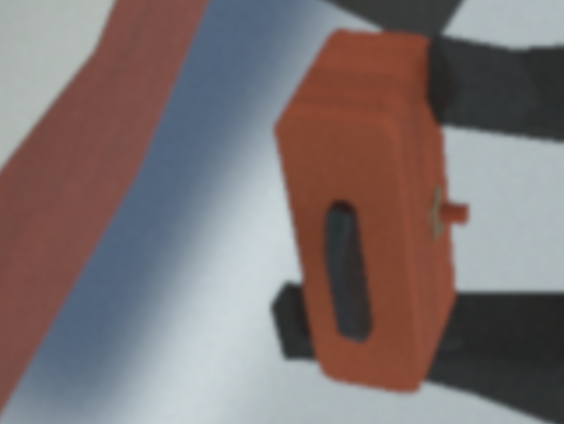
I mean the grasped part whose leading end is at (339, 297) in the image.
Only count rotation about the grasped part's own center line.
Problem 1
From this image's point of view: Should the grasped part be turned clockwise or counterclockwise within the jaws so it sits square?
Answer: clockwise

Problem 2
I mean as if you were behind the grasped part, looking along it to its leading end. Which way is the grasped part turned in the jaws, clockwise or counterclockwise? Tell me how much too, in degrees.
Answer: clockwise, 30°

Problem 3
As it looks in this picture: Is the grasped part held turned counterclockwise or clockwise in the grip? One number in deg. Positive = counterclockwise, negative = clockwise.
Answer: 30

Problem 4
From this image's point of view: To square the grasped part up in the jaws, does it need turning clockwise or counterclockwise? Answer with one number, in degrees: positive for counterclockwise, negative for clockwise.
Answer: -30
